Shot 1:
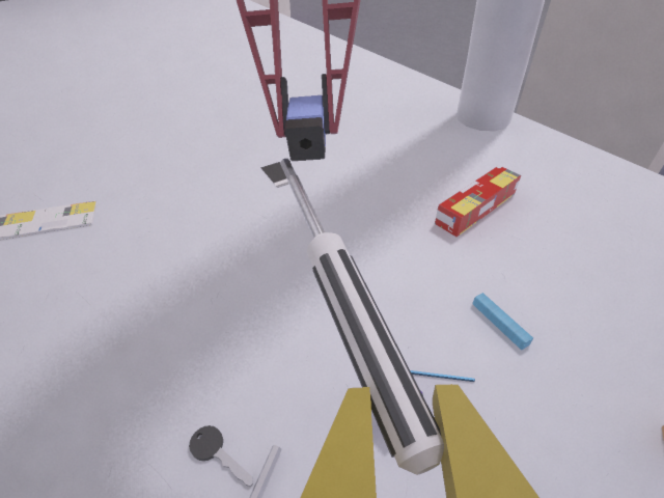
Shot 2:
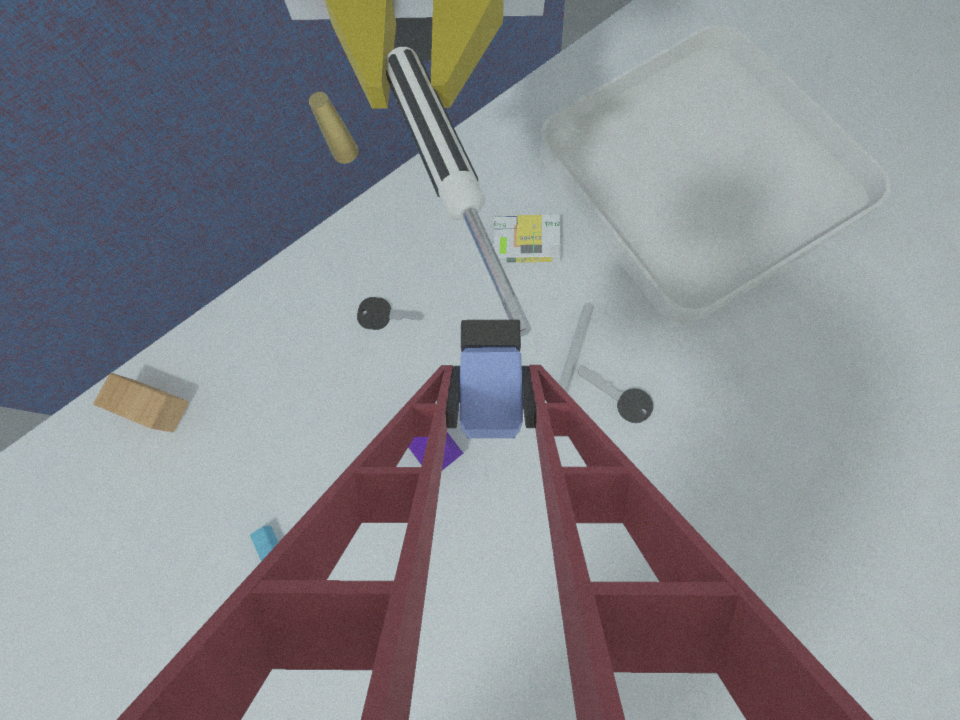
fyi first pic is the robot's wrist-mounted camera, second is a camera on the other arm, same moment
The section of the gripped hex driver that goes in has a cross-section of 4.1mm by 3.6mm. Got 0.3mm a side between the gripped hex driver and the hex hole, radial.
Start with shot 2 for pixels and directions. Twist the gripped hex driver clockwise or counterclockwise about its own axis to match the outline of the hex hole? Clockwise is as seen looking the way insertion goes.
clockwise
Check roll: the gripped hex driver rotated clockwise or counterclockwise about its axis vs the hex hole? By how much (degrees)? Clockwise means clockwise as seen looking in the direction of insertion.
18° counterclockwise
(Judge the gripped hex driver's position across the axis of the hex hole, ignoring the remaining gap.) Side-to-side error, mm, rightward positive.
8.0 mm
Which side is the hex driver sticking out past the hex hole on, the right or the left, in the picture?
right
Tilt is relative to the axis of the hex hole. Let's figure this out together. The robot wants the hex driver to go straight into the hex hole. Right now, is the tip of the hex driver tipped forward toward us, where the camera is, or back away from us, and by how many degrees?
Forward toward us, 5 degrees.
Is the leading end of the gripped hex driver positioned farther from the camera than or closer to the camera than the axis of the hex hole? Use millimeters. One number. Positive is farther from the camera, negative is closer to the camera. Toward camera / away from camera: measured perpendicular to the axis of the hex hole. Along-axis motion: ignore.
5.9
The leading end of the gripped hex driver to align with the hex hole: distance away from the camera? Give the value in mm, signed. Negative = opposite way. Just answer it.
-5.9
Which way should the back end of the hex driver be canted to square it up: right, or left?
It should be canted right.
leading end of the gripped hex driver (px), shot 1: (285, 161)
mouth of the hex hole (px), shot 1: (305, 144)
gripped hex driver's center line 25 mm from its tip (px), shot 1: (306, 207)
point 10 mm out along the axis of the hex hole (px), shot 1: (304, 160)
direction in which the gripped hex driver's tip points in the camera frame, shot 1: [-0.35, -0.73, 0.59]
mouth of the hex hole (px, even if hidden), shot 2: (490, 331)
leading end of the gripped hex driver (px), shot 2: (524, 332)
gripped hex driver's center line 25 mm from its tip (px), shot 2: (488, 254)
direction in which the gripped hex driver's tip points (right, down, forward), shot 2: [0.34, 0.85, -0.40]
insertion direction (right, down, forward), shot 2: [0.00, 0.95, -0.32]
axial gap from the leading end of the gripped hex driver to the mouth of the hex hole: 1.8 mm
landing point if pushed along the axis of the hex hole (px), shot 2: (524, 339)
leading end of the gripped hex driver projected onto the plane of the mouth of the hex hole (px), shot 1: (285, 158)
